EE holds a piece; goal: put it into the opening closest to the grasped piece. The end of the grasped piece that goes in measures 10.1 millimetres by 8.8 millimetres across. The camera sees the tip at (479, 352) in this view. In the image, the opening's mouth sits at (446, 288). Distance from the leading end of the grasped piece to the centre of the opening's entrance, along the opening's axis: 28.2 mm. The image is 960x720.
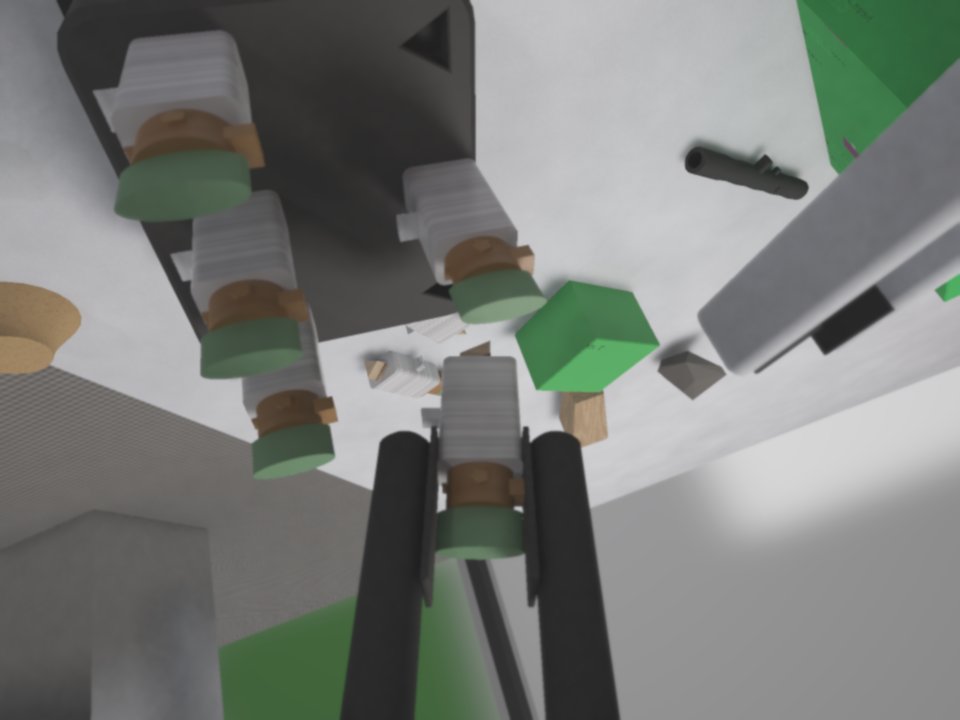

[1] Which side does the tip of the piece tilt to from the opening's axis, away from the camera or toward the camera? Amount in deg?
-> Away, 5°
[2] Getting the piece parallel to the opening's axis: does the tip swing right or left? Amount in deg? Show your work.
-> Tip at (479, 352)
50 mm back along its center line: (479, 511)
If it were straight, that would be at (546, 502)
The difference has a component of 63.7 px left
At about 4.4 px/mm, that's 63.7 / 4.4 = 14.5 mm
Its rear end leans asin(14.5 / 50) = 17° that way, so its tip points right
Answer: Left, 17°
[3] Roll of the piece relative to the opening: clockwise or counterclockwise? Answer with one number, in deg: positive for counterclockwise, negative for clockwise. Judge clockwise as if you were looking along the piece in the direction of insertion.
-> 0
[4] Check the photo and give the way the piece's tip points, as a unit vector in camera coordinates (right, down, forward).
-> [0.00, -0.73, 0.69]
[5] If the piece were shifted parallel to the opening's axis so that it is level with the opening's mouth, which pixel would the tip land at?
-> (453, 291)
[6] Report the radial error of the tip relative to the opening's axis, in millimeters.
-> 2.7 mm
